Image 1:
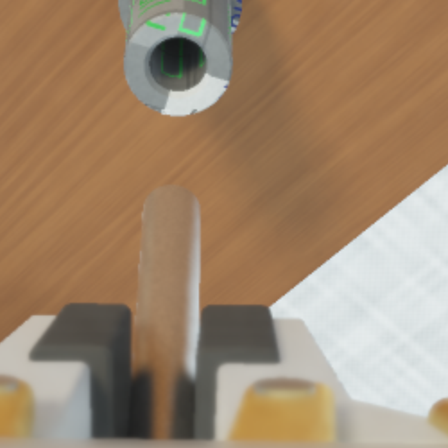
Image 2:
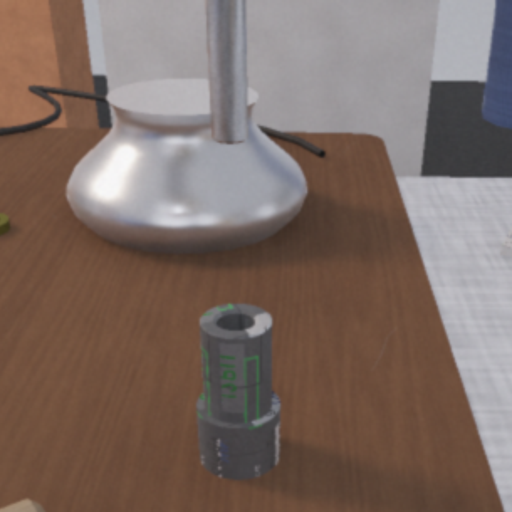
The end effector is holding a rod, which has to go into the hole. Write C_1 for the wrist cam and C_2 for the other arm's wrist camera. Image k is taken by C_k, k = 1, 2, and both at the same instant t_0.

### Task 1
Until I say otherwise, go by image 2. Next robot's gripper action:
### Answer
It's lined up and straight, so guide it straight in.
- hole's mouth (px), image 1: (178, 66)
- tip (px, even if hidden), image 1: (171, 207)
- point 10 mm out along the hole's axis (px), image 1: (176, 96)
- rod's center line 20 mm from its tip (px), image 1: (168, 293)
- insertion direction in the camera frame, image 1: [0.02, -0.67, 0.75]
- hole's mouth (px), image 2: (235, 319)
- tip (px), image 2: (229, 139)
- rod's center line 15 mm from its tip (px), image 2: (227, 61)
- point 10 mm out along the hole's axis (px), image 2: (234, 281)
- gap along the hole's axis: 42.1 mm
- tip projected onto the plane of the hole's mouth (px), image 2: (235, 319)
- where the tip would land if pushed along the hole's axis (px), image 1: (177, 66)
